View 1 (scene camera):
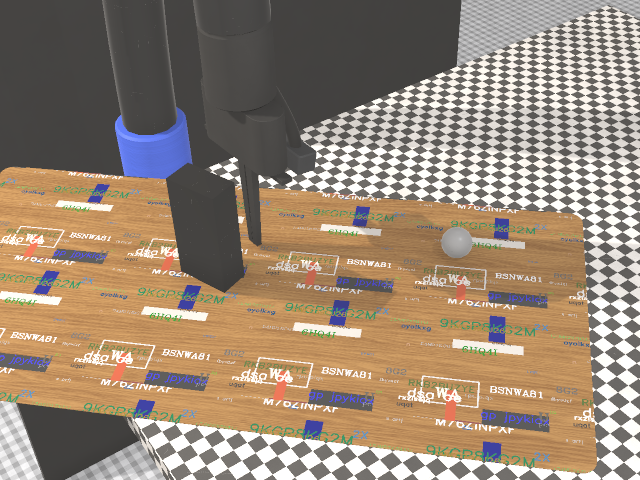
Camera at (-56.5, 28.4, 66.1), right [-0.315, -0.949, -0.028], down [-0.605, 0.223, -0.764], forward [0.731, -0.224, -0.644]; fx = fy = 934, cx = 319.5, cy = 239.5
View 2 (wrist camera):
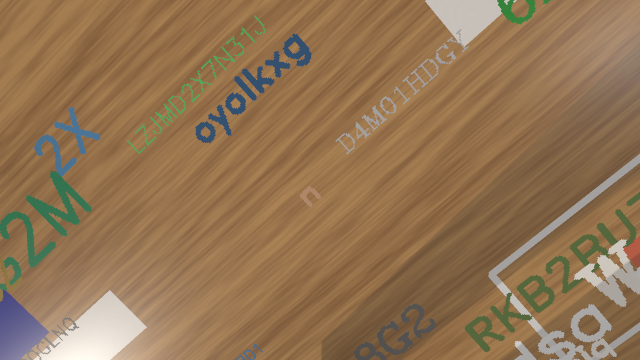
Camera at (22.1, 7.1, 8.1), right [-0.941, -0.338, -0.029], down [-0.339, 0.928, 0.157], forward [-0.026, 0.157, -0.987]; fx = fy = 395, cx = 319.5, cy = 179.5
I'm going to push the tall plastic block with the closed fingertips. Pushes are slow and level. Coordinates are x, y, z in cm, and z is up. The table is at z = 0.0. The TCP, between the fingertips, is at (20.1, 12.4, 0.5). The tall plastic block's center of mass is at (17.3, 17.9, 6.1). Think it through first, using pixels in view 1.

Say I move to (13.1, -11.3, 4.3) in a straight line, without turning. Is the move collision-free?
Path of the gripper's tip: (255, 242) to (483, 204)
Height above the table: 0.5 cm to 4.3 cm
Nothing is in the way.
Answer: Yes
